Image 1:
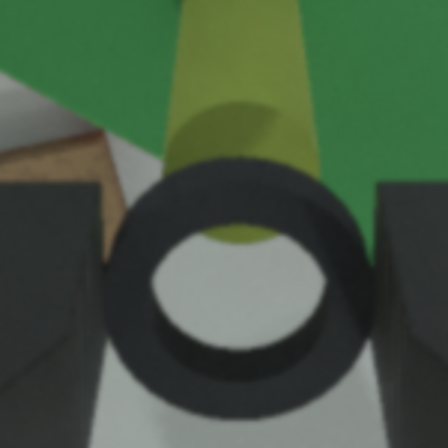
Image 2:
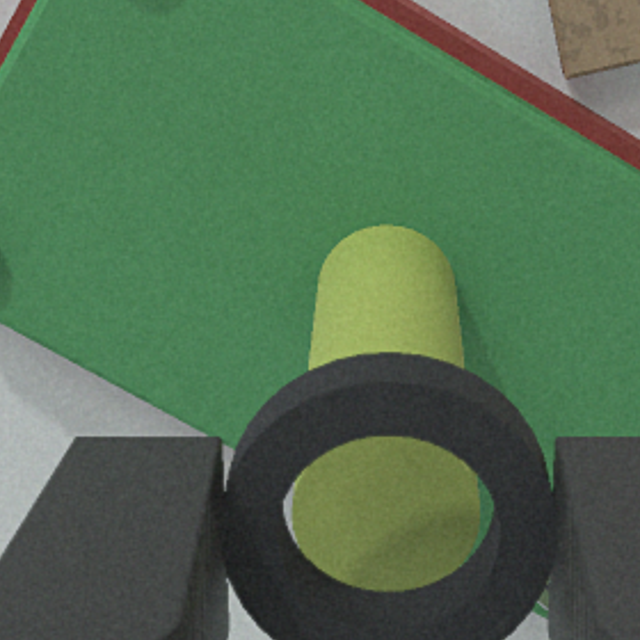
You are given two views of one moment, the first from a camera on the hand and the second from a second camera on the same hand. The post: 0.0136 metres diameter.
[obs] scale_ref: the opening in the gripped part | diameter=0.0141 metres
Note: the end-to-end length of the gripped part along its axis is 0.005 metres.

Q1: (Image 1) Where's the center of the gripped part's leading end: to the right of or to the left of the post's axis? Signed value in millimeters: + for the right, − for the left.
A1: -0.2
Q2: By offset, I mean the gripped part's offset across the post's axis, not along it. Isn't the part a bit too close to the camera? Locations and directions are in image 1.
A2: No
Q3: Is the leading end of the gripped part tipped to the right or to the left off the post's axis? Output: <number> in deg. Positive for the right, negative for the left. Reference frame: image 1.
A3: 0
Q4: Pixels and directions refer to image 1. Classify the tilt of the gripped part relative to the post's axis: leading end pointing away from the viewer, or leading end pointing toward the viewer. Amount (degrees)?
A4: 0°
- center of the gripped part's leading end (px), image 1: [238, 273]
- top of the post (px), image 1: [240, 174]
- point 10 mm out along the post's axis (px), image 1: [241, 231]
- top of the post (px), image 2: [385, 515]
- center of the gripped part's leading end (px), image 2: [388, 498]
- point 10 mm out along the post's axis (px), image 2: [385, 590]
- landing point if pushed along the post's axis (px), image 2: [388, 448]
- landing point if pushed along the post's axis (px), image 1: [238, 230]
